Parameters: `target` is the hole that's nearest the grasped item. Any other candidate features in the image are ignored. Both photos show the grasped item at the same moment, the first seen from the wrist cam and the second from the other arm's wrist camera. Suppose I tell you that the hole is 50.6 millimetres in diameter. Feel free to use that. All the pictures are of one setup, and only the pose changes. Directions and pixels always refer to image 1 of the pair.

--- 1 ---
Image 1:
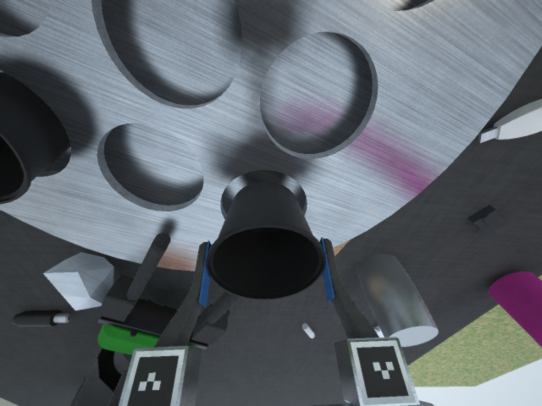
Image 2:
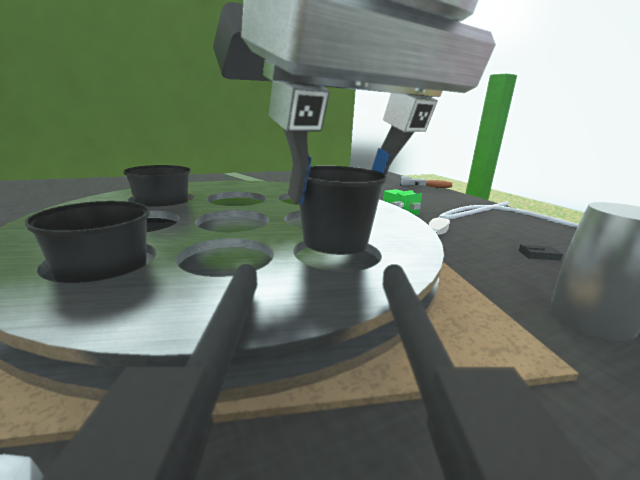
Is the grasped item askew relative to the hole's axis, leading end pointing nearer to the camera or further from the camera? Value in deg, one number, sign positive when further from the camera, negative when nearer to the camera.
0
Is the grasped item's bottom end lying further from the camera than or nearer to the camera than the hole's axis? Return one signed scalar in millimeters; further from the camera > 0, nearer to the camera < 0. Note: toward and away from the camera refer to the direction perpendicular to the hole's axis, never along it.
-3.0
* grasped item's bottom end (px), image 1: [265, 209]

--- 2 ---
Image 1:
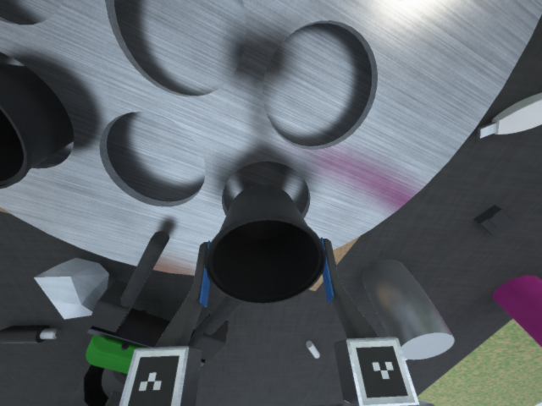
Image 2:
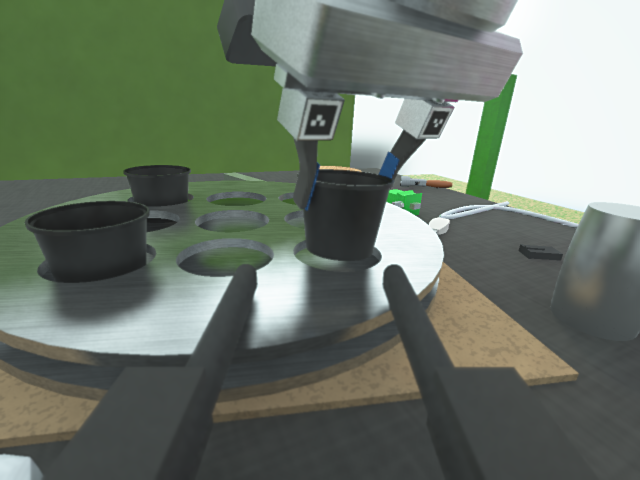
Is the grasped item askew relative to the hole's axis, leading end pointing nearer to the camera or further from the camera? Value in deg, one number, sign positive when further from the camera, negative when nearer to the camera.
1
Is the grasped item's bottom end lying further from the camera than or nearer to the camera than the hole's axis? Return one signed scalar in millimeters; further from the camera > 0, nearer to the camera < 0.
4.2
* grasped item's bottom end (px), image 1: [262, 213]
